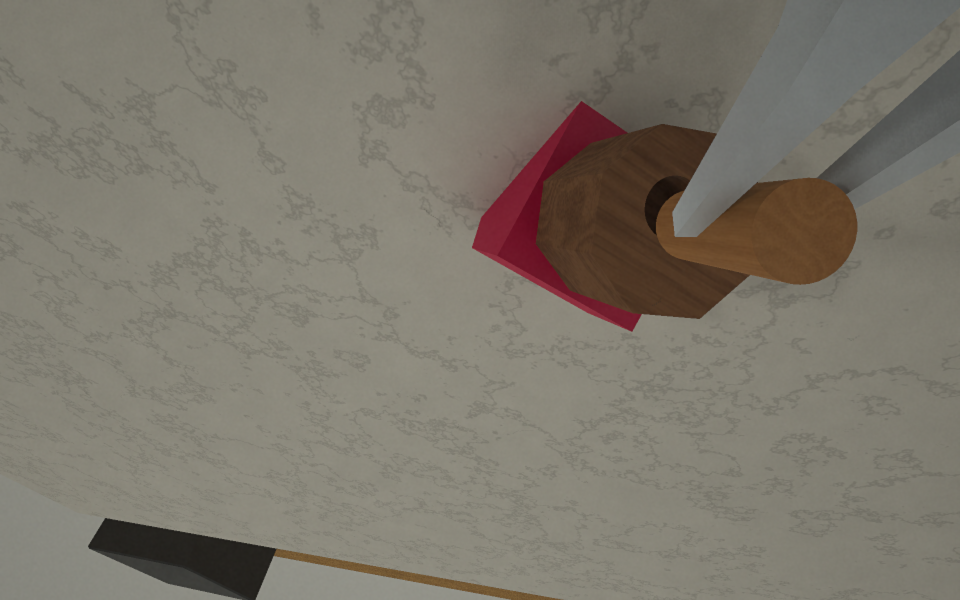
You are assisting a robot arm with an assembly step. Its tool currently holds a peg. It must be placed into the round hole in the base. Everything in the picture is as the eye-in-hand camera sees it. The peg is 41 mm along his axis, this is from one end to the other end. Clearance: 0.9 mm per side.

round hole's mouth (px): [673, 208]
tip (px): [690, 225]
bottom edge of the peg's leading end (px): [687, 259]
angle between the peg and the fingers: 25°
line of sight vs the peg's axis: 21°
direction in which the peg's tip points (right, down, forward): [-0.01, -0.15, 0.99]
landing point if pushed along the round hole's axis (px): [630, 222]
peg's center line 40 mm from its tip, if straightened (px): [860, 232]
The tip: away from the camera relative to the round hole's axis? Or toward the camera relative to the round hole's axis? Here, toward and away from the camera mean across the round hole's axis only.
toward
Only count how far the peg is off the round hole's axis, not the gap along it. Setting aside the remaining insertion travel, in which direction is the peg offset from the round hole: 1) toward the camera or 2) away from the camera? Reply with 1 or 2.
1
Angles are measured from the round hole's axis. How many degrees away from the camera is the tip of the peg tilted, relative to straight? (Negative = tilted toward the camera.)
13°
